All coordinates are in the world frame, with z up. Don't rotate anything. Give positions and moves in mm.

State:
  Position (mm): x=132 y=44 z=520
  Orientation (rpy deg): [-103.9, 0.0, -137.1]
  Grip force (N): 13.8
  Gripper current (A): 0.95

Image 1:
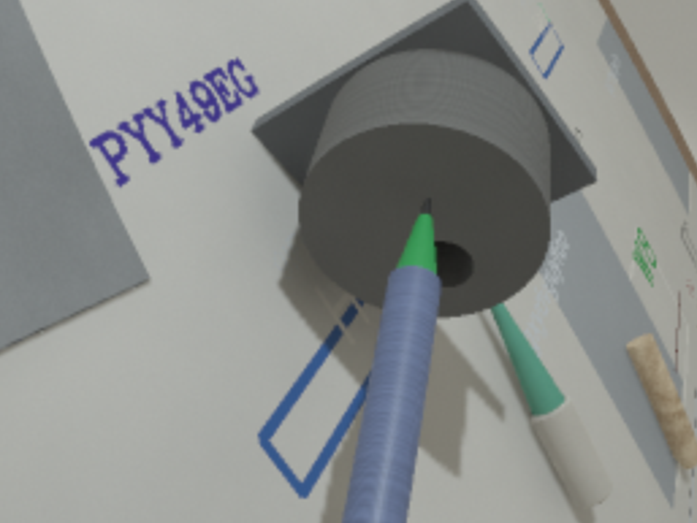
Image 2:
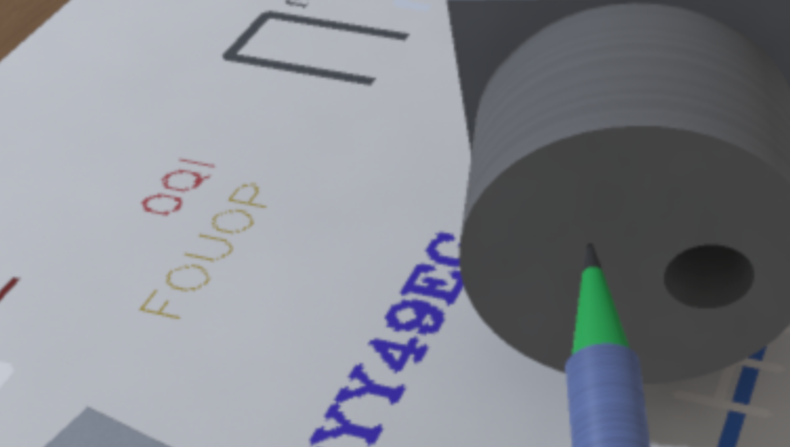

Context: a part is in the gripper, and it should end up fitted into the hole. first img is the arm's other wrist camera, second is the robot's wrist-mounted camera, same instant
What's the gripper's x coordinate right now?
132 mm
